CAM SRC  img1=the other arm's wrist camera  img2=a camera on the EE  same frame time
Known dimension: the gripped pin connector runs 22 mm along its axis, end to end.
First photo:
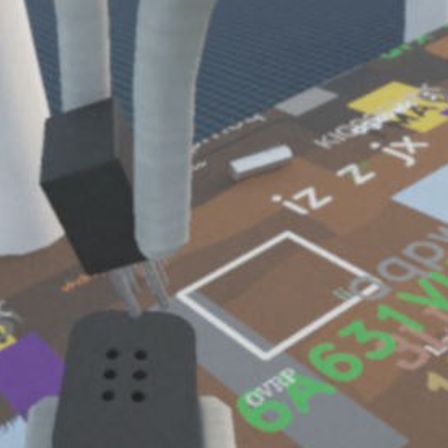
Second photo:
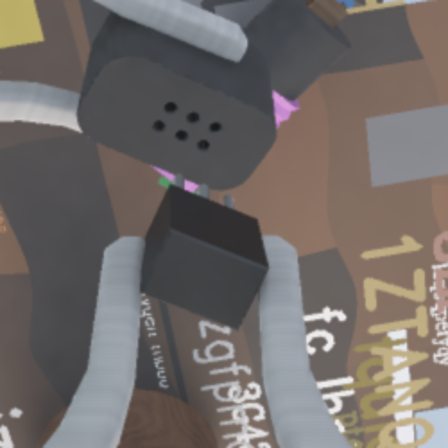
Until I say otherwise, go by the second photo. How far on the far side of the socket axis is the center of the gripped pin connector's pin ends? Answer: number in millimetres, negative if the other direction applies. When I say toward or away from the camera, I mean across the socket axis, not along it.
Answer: 3.9

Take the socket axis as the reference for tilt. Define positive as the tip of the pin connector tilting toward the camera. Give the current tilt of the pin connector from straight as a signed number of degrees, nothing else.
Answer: -19

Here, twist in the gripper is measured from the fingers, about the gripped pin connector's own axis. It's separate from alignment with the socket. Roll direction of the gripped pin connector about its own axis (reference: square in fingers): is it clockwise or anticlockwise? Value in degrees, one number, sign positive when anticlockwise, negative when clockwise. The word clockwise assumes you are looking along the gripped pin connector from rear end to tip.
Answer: -25

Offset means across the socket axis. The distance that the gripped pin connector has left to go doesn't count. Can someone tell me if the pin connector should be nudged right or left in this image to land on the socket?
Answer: It should be nudged left.

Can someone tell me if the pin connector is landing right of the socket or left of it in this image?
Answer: It's landing right of it.
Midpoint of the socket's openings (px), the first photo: (124, 374)
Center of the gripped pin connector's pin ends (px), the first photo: (148, 288)
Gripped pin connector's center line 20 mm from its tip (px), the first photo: (85, 151)
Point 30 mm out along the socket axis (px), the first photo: (120, 149)
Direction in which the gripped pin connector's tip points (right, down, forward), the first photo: [0.32, 0.72, 0.62]
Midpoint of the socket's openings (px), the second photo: (187, 127)
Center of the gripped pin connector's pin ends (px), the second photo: (197, 200)
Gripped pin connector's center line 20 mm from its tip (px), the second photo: (203, 273)
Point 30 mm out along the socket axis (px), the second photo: (180, 295)
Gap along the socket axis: 10.5 mm
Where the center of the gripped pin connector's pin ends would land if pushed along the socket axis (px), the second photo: (198, 149)
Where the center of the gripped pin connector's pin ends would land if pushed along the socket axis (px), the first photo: (148, 355)
